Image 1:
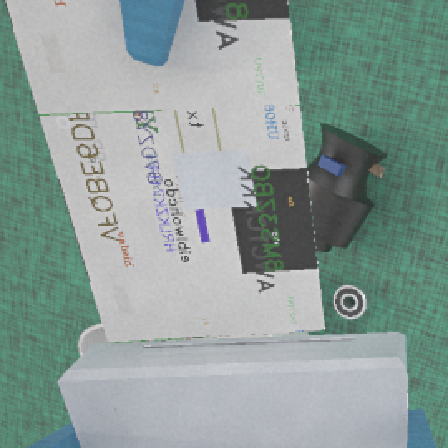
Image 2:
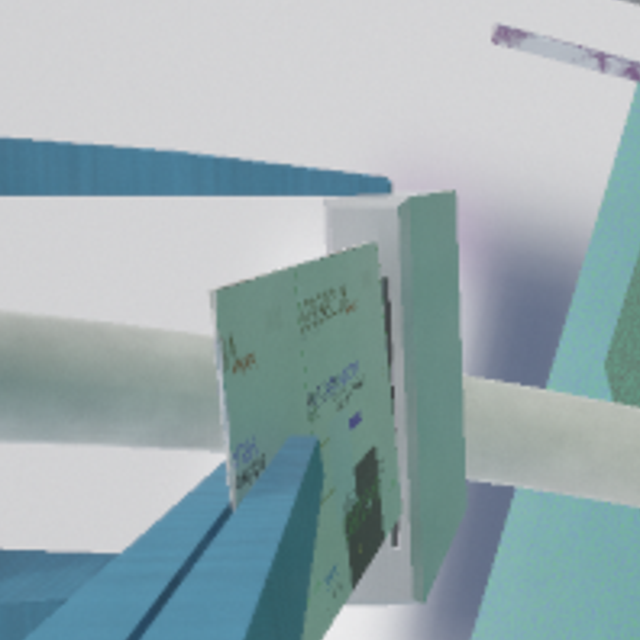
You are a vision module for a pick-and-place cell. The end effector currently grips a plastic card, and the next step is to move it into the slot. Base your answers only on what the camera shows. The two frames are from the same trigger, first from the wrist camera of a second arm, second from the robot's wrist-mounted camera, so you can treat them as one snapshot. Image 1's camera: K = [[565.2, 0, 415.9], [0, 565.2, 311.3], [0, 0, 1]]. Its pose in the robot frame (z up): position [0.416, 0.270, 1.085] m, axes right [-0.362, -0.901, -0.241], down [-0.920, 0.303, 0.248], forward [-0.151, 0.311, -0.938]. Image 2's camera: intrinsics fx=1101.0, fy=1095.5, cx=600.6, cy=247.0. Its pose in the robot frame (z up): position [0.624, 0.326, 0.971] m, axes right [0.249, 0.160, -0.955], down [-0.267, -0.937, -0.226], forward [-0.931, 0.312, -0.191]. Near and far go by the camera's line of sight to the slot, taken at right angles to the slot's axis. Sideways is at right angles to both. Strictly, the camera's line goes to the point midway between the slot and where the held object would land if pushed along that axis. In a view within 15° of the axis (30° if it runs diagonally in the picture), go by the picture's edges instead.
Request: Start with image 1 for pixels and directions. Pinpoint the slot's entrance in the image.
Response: [249, 342]
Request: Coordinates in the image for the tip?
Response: [218, 336]
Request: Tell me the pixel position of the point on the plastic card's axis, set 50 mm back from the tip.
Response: [176, 133]
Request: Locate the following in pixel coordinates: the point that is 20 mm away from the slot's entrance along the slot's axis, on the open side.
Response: [236, 270]
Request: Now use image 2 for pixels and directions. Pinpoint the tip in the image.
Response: [387, 377]
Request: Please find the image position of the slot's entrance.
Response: [391, 413]
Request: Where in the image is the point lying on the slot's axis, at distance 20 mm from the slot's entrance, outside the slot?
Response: [368, 438]
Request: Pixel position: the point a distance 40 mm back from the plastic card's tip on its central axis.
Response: [335, 425]
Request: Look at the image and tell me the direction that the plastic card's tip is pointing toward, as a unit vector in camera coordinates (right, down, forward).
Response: [0.02, -0.07, 1.00]
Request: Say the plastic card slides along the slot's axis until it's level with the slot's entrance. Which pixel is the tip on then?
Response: [390, 375]
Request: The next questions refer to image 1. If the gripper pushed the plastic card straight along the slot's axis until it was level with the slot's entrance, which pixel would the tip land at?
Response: [219, 343]
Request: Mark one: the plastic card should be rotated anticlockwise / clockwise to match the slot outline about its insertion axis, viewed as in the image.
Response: clockwise
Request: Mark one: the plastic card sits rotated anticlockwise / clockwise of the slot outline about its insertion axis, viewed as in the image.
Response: anticlockwise
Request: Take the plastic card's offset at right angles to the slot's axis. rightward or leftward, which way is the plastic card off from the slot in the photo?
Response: leftward
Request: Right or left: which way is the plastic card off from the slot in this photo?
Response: It's off to the left.
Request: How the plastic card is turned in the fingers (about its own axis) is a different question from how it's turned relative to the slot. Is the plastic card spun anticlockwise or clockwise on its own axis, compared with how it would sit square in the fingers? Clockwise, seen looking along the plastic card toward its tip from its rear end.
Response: anticlockwise
